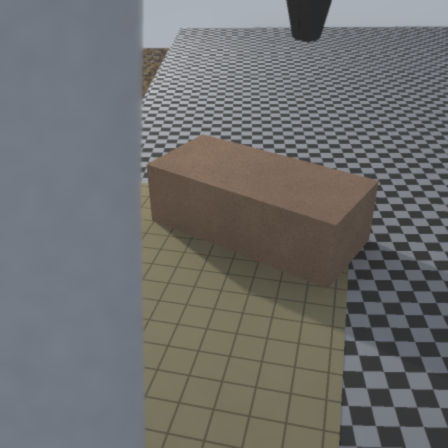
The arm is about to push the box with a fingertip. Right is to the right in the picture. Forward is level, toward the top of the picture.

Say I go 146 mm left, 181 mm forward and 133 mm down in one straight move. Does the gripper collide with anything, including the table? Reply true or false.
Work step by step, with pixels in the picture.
Path of the gripper's tip: (305, 39) to (131, 135)
Height above the table: 188 mm to 55 mm
Nothing is in the way.
Answer: false
